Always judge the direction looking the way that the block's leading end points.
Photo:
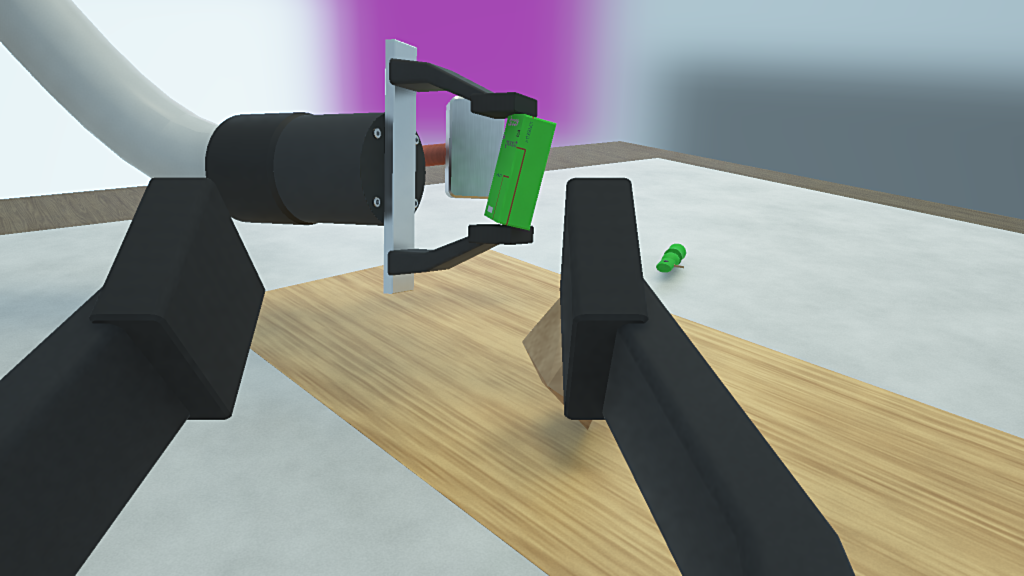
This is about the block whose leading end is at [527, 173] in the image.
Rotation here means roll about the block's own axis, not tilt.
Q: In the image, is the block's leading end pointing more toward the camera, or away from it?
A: toward
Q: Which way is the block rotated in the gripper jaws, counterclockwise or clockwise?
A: counterclockwise
